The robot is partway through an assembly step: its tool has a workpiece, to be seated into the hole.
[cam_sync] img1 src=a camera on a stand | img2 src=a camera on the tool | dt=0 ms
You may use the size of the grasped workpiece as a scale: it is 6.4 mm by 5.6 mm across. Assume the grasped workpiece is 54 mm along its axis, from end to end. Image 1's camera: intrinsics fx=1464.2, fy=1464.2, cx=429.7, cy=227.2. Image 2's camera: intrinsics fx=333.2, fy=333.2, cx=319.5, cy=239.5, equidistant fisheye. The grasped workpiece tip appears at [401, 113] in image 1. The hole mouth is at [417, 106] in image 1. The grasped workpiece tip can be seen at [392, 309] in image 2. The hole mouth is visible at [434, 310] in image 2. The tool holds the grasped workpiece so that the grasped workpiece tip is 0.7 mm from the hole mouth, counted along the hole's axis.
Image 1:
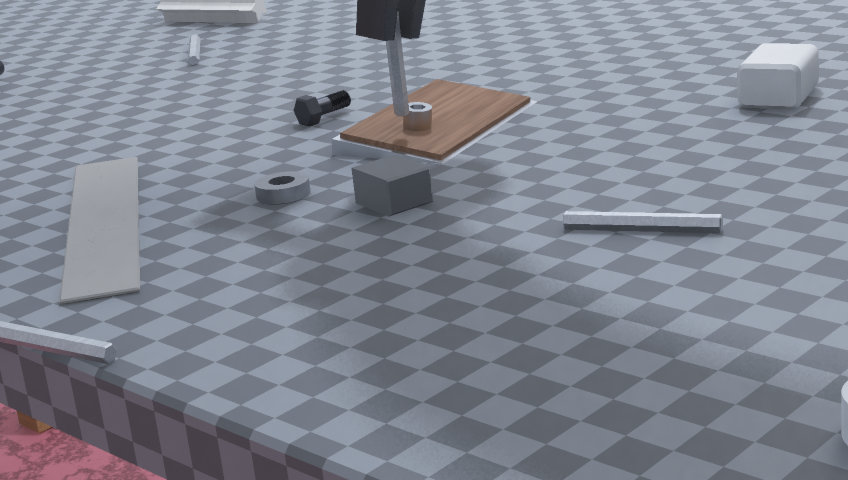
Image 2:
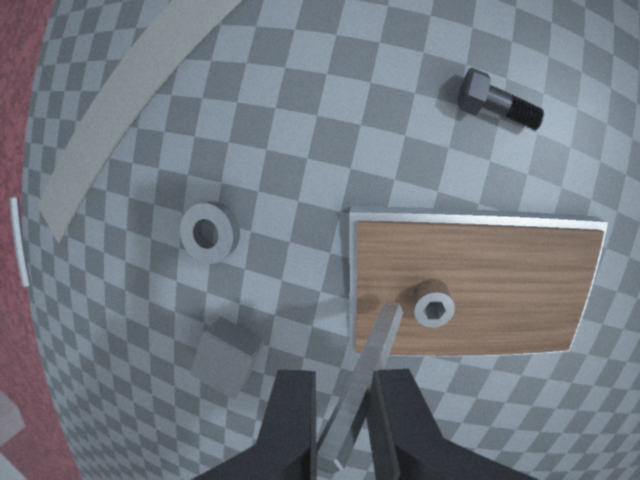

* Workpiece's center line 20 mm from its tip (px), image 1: [397, 71]
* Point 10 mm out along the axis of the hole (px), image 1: [418, 84]
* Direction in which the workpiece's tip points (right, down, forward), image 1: [0.09, 0.82, 0.56]
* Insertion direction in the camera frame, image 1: [-0.02, 0.91, 0.41]
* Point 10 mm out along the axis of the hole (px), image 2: [439, 330]
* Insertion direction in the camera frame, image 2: [0.18, -0.35, 0.92]
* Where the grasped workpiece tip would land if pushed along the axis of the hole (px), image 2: [392, 308]
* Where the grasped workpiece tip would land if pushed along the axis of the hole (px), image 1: [401, 115]
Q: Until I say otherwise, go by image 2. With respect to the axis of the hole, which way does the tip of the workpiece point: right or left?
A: Right
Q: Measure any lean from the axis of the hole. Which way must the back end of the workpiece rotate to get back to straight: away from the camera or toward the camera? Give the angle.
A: Away from the camera, 3°
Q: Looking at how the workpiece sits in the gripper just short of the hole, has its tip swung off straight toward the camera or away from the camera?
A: Its tip has swung 3° away from the camera.
